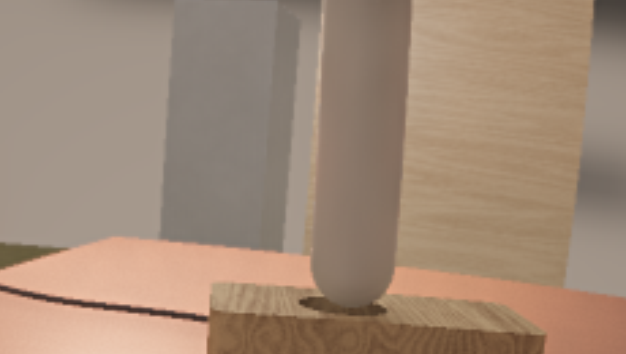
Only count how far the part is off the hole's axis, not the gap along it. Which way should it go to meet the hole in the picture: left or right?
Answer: Left
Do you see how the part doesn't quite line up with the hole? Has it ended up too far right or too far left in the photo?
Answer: It's ended up too far right.
